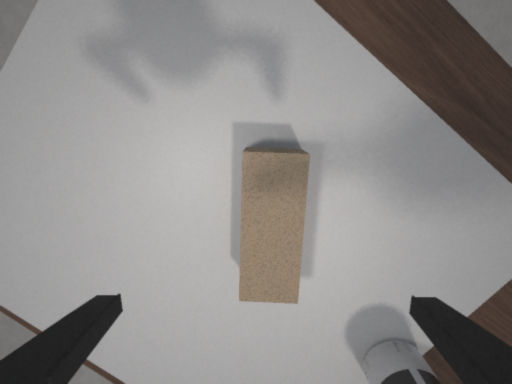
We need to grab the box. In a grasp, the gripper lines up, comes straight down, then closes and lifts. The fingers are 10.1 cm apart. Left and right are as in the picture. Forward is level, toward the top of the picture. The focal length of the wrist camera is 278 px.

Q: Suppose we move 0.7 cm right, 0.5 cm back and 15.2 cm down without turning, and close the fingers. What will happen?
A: It's held firmly, and lifts cleanly.

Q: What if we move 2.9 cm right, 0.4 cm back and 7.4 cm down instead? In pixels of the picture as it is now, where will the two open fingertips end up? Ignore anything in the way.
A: [228, 235] and [394, 235]

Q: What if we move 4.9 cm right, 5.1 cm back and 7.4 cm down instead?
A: [260, 301] and [417, 302]

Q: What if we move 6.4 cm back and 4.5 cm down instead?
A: [174, 352] and [353, 355]
